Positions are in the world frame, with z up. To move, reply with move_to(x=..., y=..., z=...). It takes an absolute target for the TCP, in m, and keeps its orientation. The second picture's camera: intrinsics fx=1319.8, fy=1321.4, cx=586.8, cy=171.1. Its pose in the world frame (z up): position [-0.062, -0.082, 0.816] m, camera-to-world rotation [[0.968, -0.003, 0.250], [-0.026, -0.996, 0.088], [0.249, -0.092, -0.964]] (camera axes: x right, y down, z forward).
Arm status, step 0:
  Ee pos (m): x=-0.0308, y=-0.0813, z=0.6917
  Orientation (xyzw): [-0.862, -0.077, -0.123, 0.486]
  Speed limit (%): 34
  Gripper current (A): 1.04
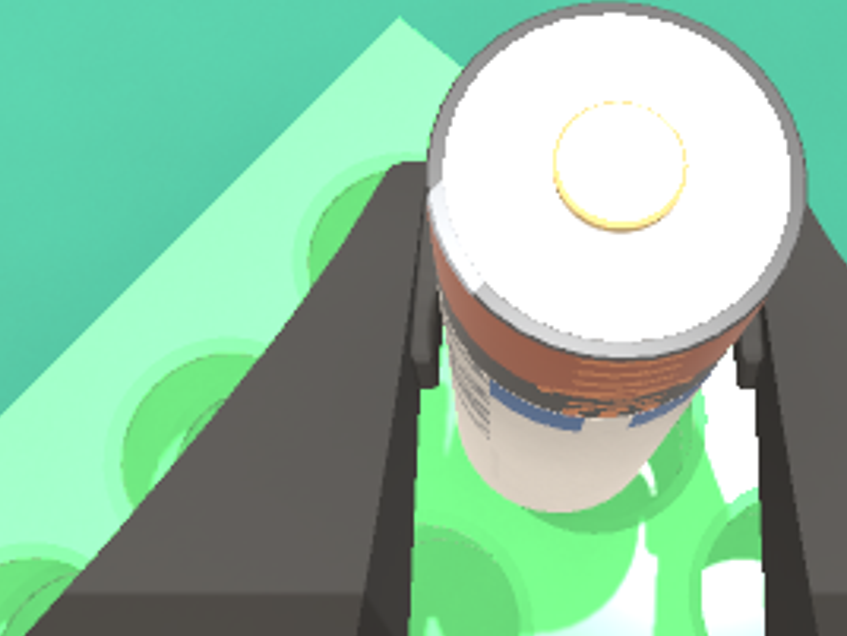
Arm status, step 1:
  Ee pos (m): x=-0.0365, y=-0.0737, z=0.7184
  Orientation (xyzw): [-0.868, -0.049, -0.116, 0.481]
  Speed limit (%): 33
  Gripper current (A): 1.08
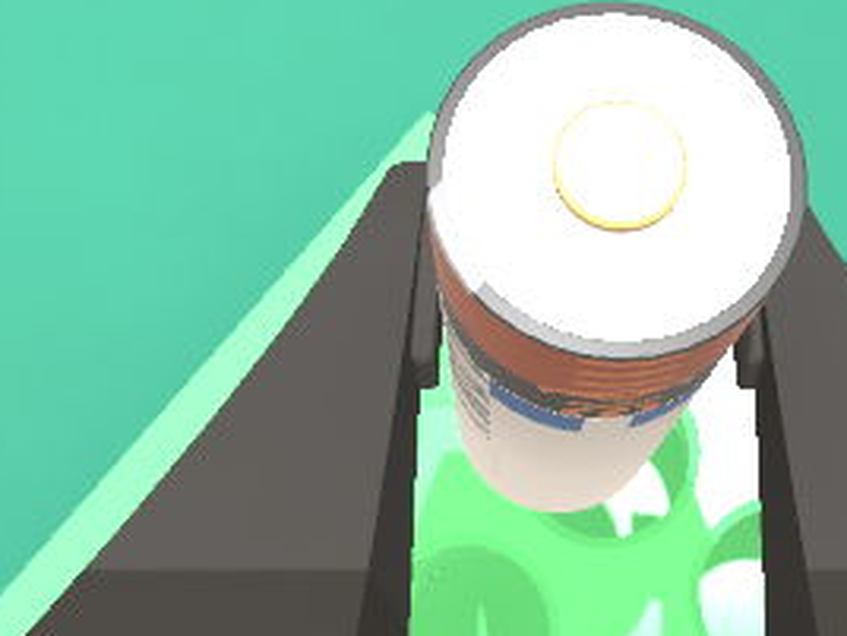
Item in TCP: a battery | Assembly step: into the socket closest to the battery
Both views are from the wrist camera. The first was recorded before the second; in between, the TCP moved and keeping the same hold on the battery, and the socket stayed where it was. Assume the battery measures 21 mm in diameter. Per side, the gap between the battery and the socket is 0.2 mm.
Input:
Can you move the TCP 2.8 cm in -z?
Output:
move_to(x=-0.0365, y=-0.0737, z=0.6904)

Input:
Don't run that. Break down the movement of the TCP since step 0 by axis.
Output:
x=-0.0057, y=0.0076, z=0.0267
